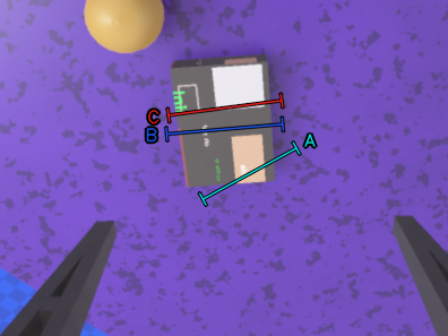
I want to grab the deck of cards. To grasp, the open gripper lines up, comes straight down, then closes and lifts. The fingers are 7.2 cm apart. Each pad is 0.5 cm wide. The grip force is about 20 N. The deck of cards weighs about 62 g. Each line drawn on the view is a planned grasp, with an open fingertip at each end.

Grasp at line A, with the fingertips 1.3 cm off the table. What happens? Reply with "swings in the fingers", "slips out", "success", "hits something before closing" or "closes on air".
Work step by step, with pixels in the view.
Open fingertips: [202, 199] and [296, 148]
Way in: clear.
The fingers overlap it by 0.4 cm from their tips.
They meet a corner or a slope.
That's too steep for friction to hold.
Answer: slips out
